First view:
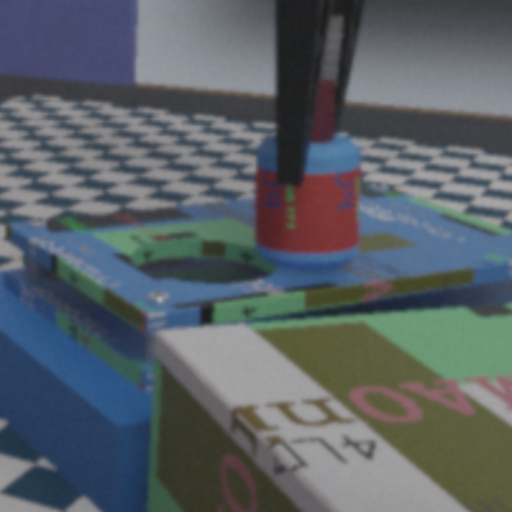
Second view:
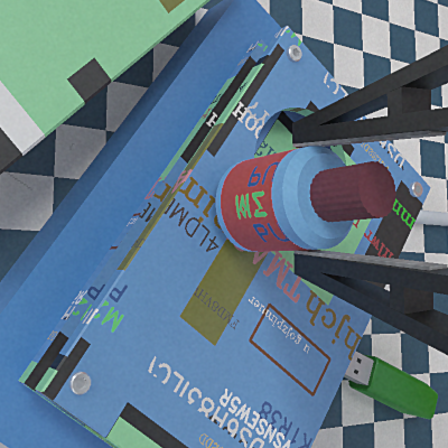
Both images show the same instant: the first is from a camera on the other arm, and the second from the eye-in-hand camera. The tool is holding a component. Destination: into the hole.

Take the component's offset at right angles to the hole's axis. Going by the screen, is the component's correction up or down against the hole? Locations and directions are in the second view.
The correction is up on the screen.
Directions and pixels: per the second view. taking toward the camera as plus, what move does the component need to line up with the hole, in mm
-20.5 mm
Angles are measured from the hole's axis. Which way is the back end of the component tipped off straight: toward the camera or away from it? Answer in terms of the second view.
The back end is tipped away from the camera.
